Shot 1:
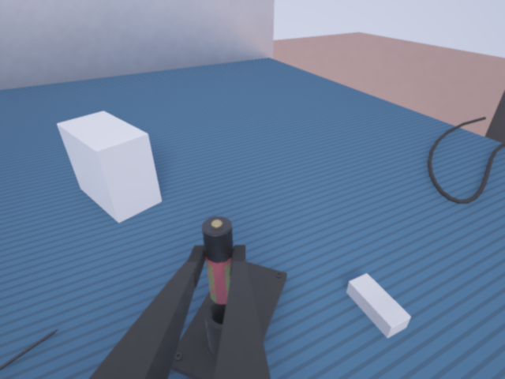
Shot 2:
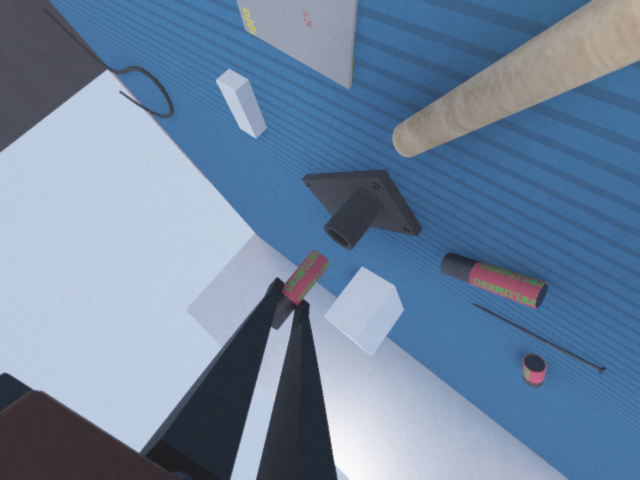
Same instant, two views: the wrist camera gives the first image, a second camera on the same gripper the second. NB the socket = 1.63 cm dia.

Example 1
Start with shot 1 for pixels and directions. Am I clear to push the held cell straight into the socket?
Yes. It's lined up and straight, so guide it straight in.
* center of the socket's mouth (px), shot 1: (224,311)
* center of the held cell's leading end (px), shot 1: (223,293)
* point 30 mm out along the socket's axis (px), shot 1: (220,276)
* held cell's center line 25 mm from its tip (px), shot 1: (220,262)
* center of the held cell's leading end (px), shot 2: (321,256)
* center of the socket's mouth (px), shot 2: (337,238)
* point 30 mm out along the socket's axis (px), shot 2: (307,275)
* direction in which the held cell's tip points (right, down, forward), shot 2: [0.62, -0.75, 0.21]
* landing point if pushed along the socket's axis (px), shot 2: (337,237)
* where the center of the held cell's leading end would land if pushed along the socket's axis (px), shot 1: (224,310)
